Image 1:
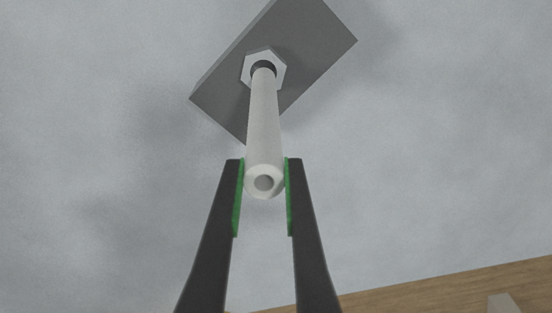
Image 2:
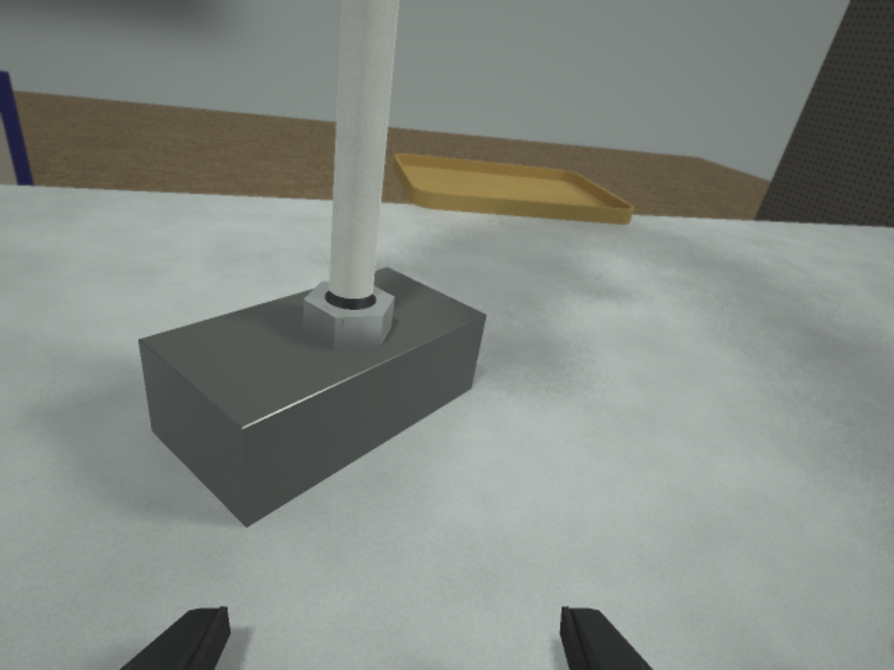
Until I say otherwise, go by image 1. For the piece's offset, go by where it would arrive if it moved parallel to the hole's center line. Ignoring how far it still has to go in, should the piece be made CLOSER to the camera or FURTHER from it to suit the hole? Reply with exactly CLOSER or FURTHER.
CLOSER
